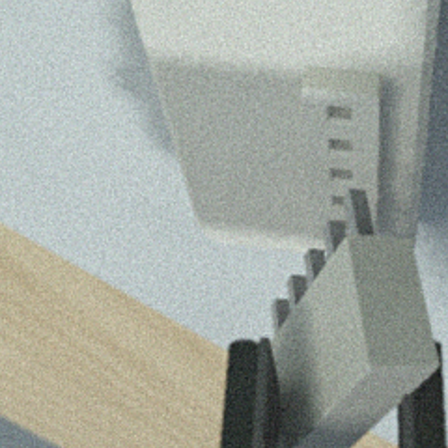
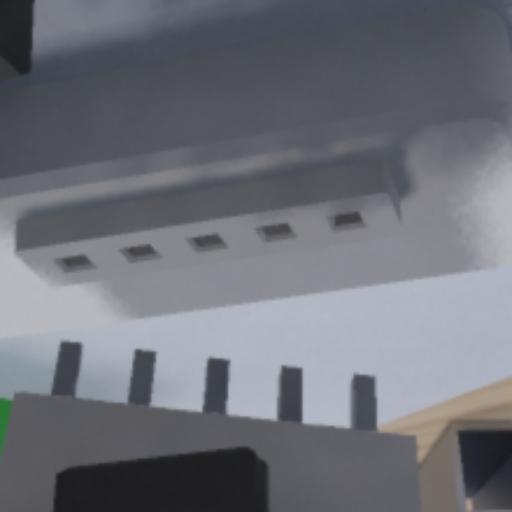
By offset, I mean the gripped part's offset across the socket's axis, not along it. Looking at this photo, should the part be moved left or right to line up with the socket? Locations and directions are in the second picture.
It should be moved left.
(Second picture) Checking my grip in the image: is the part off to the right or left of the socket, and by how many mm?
Right, 0.7 mm
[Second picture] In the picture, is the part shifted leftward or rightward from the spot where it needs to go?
It's shifted rightward.
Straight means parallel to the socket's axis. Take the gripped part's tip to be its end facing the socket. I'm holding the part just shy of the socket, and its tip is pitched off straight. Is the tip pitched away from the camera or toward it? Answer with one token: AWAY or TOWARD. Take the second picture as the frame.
AWAY
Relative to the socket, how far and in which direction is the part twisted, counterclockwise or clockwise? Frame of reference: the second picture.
It's twisted 23° clockwise.
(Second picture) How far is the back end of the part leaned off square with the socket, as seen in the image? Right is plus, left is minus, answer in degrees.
-5°
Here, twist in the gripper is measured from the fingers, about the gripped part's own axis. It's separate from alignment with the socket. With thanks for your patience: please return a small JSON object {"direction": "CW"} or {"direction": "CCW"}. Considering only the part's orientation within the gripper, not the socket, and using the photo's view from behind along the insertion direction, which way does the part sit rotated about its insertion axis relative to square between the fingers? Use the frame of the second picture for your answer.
{"direction": "CW"}
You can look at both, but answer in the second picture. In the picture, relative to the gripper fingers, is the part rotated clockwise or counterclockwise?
It's rotated clockwise.
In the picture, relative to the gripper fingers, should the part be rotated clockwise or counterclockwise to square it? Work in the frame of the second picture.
It should be rotated counterclockwise.
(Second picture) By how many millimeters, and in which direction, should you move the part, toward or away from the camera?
2.1 mm toward the camera
